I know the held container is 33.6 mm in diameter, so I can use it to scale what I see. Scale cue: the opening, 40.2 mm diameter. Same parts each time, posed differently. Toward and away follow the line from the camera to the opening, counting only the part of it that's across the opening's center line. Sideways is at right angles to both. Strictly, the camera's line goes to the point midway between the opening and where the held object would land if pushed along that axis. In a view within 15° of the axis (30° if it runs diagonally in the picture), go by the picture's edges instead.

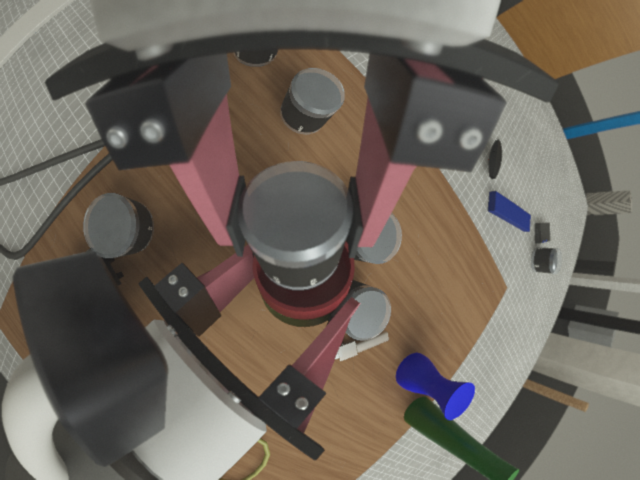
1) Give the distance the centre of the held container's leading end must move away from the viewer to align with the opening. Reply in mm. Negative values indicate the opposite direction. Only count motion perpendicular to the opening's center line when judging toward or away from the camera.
-3
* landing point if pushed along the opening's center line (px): [299, 257]
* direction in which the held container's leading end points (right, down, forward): [-0.04, 0.39, 0.92]

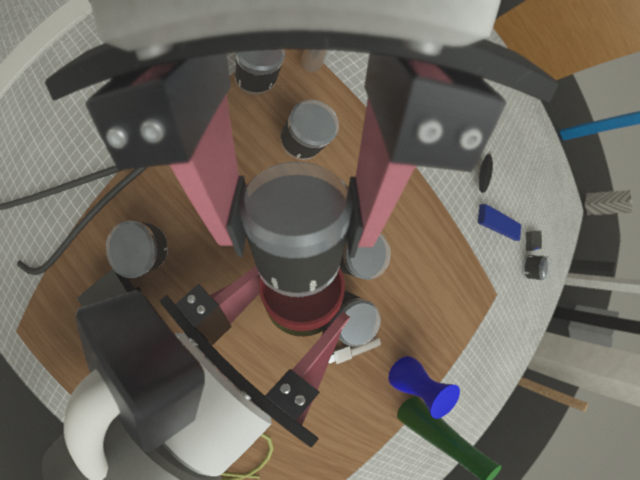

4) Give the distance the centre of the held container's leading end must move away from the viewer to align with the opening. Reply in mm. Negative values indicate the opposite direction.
+2
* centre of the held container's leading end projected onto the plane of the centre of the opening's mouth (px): [299, 288]
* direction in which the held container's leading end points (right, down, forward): [-0.05, 0.56, 0.83]

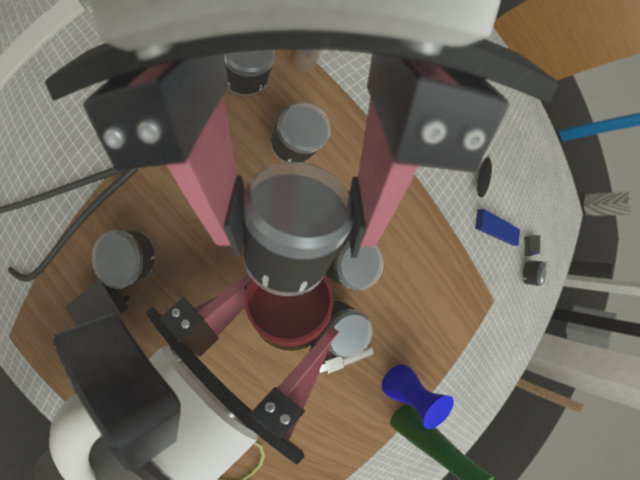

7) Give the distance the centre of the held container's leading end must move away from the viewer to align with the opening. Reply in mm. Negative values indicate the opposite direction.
-6
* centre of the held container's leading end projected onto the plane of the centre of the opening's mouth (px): [289, 286]
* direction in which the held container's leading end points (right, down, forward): [-0.24, 0.54, 0.81]

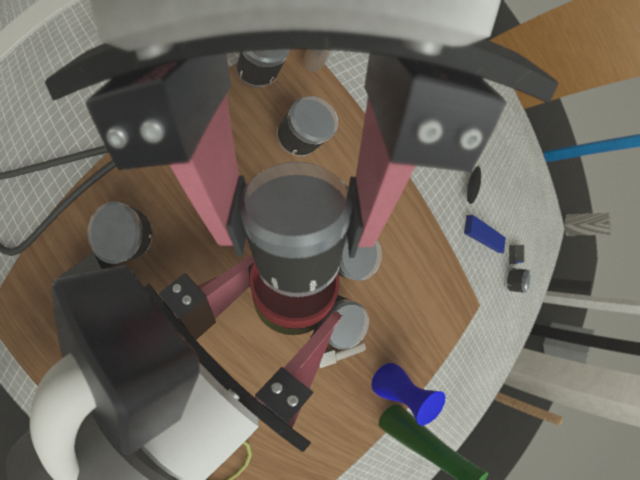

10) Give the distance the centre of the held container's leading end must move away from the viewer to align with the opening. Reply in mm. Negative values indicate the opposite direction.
+3
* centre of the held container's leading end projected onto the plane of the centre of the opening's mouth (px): [294, 283]
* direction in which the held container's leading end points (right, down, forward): [-0.05, 0.56, 0.83]

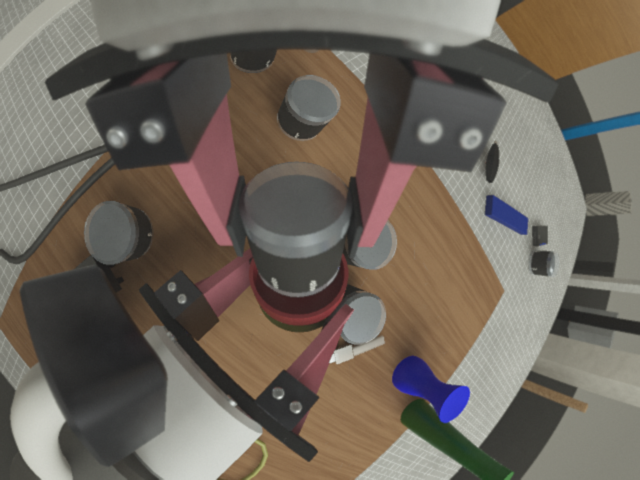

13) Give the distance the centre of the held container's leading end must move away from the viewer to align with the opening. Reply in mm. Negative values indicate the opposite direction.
0
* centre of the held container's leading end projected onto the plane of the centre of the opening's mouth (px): [298, 270]
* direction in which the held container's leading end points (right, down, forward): [-0.05, 0.56, 0.83]

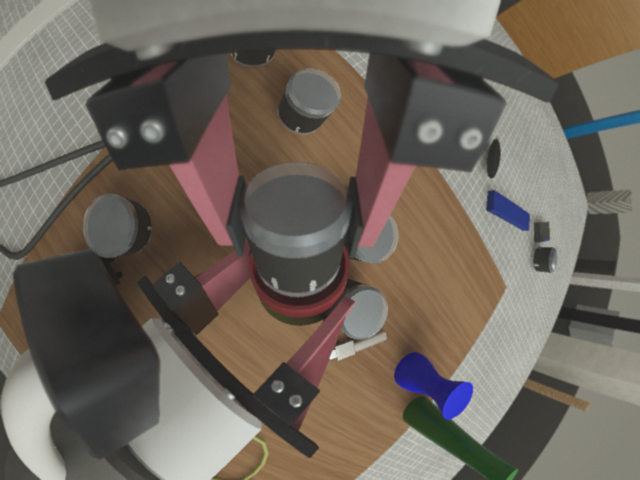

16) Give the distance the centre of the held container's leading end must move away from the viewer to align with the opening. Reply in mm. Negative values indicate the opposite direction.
+2
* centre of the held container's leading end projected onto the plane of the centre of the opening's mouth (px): [298, 266]
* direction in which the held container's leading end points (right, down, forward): [-0.05, 0.56, 0.83]

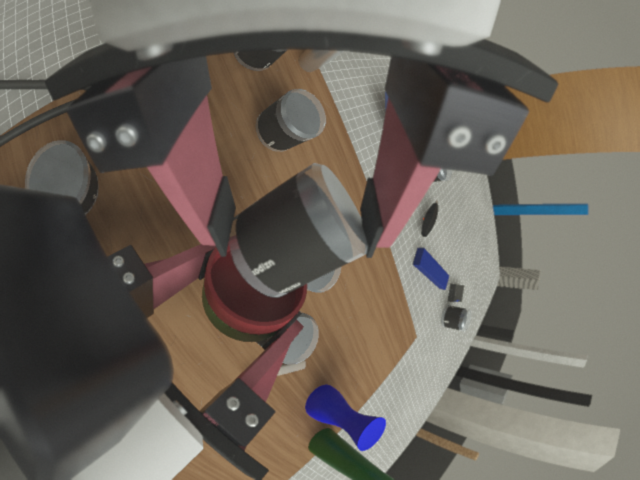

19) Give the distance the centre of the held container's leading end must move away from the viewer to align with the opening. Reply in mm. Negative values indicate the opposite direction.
+1
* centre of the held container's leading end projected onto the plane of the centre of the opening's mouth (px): [249, 273]
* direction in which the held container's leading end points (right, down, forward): [-0.83, 0.46, 0.31]

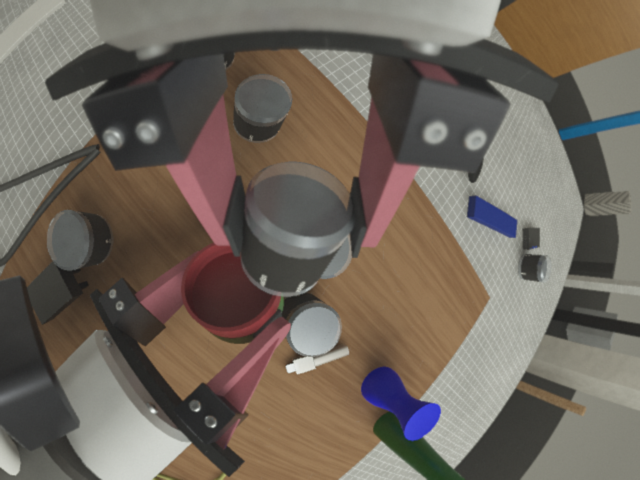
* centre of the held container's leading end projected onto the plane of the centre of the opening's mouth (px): [283, 266]
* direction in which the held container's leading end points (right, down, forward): [-0.29, 0.55, 0.79]
